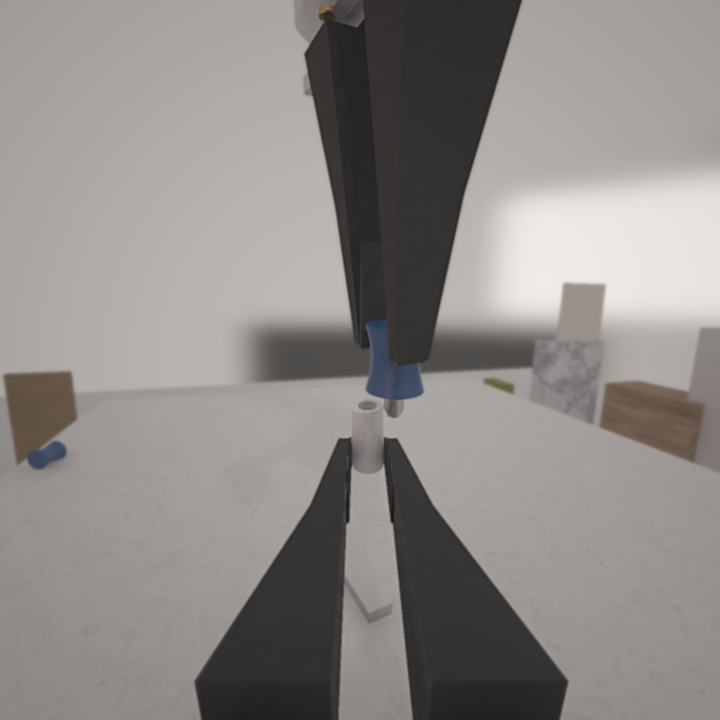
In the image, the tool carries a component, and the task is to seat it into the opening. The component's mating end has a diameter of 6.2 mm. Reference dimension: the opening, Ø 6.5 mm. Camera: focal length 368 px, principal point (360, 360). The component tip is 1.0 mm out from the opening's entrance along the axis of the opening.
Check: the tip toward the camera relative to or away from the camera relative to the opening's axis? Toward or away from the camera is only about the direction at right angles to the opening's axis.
Toward

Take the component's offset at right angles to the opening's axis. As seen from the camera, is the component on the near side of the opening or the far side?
near

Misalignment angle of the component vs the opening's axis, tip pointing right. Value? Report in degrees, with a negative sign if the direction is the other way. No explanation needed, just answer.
-1

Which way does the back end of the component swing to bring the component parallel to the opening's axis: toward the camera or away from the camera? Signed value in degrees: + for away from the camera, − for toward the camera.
-5
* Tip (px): (393, 415)
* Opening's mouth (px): (367, 405)
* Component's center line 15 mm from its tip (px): (395, 369)
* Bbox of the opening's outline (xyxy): [357, 400, 376, 409]
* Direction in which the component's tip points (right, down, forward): [0.00, 0.96, 0.27]
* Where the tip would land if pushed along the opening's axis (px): (393, 417)
